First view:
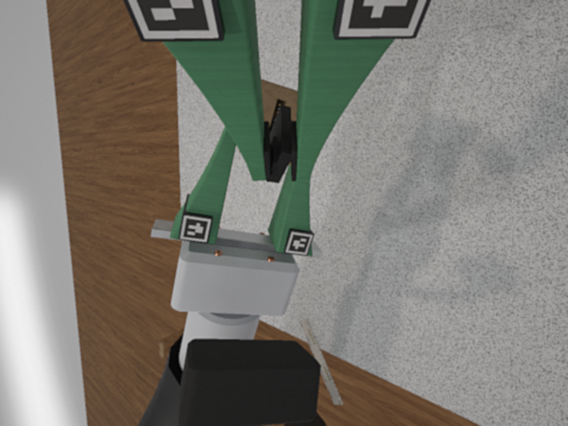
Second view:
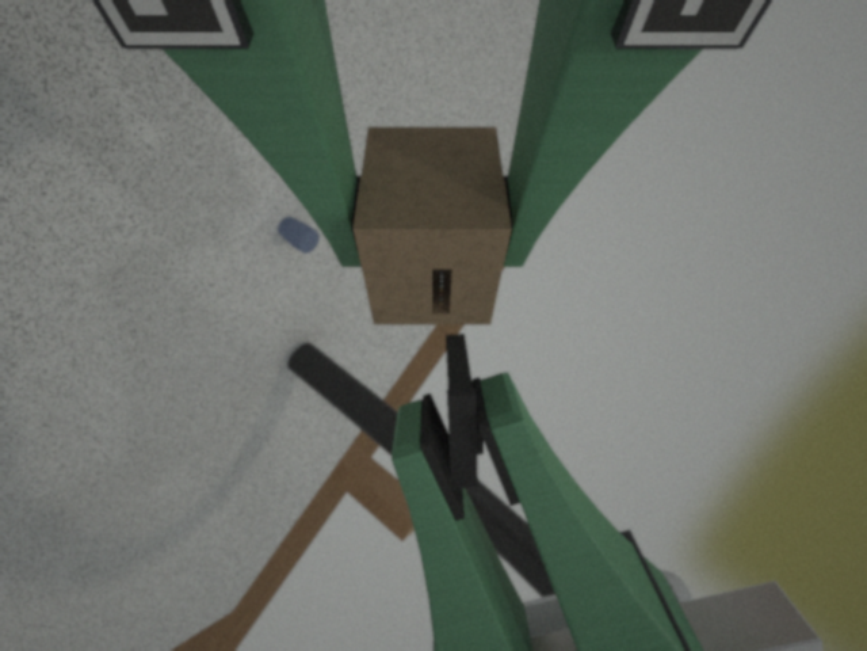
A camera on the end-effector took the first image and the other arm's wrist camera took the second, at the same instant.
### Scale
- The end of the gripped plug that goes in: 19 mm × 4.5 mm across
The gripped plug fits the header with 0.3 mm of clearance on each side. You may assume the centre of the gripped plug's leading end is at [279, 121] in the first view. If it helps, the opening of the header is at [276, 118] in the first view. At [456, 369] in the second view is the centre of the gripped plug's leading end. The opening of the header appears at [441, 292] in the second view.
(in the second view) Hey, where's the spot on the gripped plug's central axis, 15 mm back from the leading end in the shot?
[459, 404]
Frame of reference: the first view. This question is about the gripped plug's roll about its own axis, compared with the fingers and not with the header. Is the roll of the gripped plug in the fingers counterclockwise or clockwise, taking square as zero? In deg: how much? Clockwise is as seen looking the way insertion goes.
18 degrees clockwise
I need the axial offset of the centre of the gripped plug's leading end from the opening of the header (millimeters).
22
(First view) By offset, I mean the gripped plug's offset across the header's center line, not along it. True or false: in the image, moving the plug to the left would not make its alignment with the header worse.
False
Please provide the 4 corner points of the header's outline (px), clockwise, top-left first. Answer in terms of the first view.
[277, 98], [286, 101], [276, 137], [267, 135]
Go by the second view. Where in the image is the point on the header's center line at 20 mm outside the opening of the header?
[442, 359]
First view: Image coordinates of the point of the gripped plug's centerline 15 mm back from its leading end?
[279, 145]
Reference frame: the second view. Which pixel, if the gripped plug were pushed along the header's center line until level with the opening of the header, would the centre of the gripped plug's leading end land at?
[453, 297]
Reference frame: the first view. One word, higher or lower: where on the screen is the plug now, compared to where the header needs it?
higher
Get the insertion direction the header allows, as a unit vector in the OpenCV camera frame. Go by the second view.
[0.00, -0.83, 0.55]
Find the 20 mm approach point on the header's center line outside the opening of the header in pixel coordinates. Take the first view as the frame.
[284, 126]
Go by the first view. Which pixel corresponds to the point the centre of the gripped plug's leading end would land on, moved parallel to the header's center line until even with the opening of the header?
[271, 113]
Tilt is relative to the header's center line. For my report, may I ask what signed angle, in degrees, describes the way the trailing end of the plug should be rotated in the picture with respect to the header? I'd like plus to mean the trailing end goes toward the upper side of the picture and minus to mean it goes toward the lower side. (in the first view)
+33°
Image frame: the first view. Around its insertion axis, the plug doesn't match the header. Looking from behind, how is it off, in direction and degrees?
Counter-clockwise by 4°
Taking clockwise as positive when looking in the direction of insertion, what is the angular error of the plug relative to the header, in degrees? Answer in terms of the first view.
-4°
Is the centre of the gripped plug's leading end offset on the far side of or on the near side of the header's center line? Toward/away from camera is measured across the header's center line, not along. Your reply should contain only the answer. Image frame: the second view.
Far side
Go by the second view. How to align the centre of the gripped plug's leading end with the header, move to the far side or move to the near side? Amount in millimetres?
2 mm to the near side
